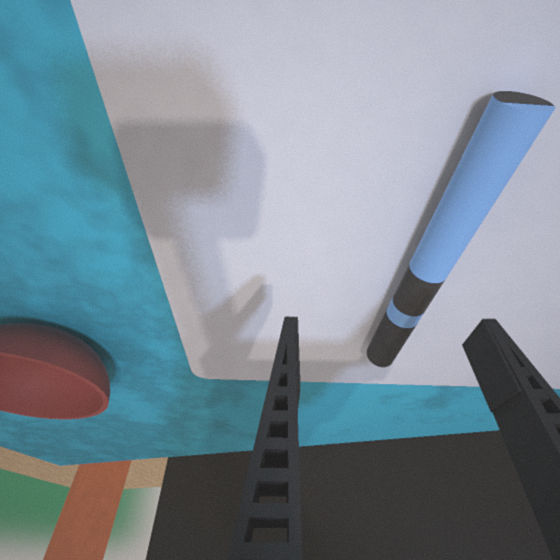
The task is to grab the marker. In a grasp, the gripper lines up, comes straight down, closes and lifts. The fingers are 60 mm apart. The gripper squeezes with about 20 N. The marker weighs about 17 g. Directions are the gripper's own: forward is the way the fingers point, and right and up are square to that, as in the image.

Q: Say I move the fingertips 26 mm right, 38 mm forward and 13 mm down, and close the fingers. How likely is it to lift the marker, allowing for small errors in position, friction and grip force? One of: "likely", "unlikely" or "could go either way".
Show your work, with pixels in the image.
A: Open fingertips: (351, 275) and (484, 277)
Their height above the table: 6 mm
Way in: clear.
The fingers overlap it by 11 mm from their tips.
Width at the pads: 16 mm
Once gripped, the pads press on it head-on.
Weight: about 17 g
Center of mass: (425, 274), 4 mm horizontally from the middle of where it's gripped
The pads can hold that.
Answer: likely

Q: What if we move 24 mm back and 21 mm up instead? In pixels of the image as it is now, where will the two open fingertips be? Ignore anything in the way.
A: (302, 365) and (545, 368)

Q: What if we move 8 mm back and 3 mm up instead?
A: (298, 346) and (486, 348)
